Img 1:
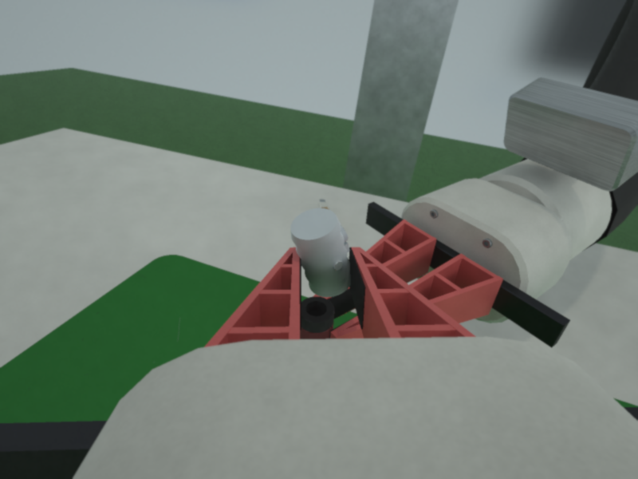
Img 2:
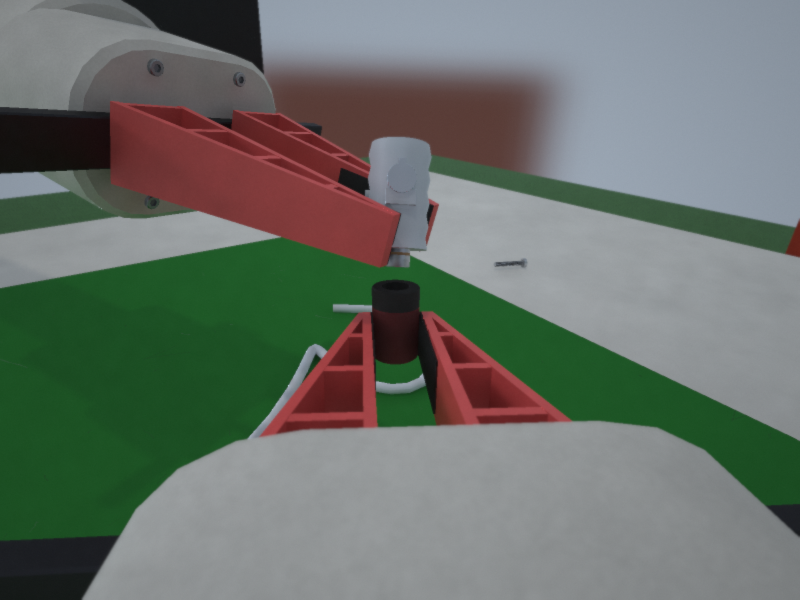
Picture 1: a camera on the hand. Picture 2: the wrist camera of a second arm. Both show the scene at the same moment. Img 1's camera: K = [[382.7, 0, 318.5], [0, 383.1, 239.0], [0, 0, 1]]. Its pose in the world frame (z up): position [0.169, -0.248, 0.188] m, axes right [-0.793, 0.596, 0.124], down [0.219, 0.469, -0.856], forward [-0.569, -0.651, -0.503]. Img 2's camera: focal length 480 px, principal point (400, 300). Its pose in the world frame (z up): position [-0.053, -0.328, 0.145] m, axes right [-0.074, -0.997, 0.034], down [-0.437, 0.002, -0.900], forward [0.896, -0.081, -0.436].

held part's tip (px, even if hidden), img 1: (333, 287)
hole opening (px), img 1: (316, 308)
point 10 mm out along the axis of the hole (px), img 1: (316, 290)
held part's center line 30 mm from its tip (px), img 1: (317, 234)
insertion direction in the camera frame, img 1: [-0.03, 0.82, 0.58]
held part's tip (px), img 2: (395, 267)
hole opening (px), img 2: (395, 286)
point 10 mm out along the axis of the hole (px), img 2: (396, 255)
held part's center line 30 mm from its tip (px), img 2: (399, 164)
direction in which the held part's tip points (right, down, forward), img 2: [-0.04, 1.00, 0.05]
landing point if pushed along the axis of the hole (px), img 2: (395, 293)
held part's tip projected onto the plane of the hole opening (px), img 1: (332, 302)

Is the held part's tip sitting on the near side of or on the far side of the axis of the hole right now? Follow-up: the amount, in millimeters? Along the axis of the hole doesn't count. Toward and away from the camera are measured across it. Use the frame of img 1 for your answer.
far side, 4.3 mm

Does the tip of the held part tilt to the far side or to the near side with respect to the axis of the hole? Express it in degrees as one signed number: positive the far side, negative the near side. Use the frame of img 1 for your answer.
7.9

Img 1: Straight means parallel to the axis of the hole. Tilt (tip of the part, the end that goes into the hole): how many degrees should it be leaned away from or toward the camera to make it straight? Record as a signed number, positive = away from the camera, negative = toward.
-7.9°

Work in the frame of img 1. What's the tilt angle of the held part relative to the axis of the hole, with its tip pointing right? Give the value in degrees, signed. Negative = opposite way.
13.9

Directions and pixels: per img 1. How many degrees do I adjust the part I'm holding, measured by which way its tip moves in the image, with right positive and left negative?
-13.9°

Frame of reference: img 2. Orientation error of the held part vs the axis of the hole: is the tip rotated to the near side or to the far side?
near side

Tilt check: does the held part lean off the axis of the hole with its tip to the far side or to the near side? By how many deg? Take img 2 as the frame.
near side, 15.9°

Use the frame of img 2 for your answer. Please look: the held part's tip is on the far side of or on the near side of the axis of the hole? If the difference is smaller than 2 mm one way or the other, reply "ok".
near side
